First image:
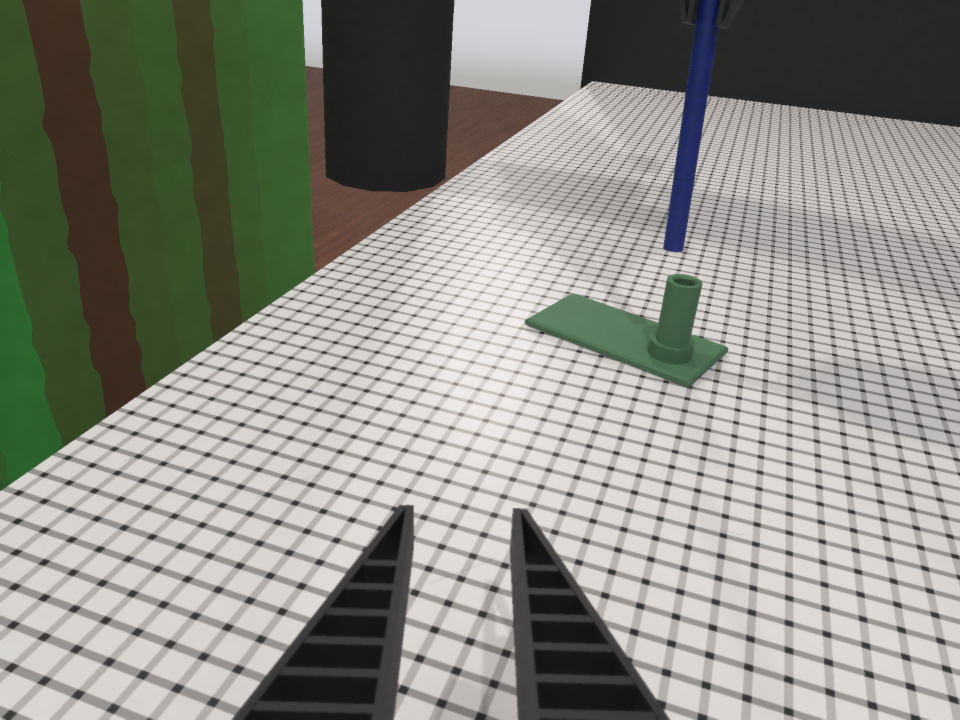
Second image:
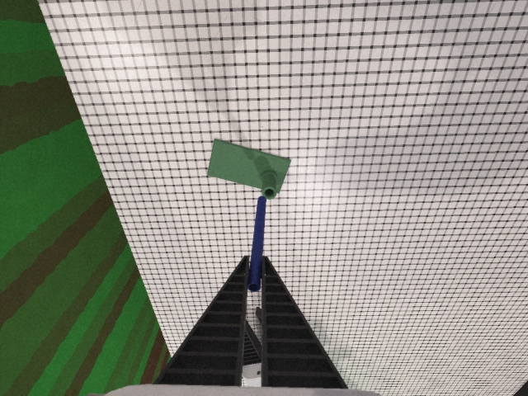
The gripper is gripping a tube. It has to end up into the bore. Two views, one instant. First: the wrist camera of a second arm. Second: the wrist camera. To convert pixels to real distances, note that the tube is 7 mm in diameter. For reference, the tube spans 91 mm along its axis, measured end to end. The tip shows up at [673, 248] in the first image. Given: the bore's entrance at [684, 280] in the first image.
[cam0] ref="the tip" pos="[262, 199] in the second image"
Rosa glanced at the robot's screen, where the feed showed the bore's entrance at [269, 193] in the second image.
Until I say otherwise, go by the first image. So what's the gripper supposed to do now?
Tilt the tube's tail end 2° to the right, pivoting on its tip. Shift the tube 6.1 mm to the right and 0.6 mm toward the viewer. Then push it straight in.
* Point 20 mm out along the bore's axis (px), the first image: [696, 226]
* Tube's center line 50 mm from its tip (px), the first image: [695, 100]
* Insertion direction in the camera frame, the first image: [-0.06, 0.87, 0.49]
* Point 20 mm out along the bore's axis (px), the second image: [269, 205]
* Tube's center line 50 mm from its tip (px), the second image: [258, 238]
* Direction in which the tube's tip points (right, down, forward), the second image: [0.05, -0.51, 0.86]
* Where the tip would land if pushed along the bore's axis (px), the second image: [262, 193]
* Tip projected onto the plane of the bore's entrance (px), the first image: [667, 277]
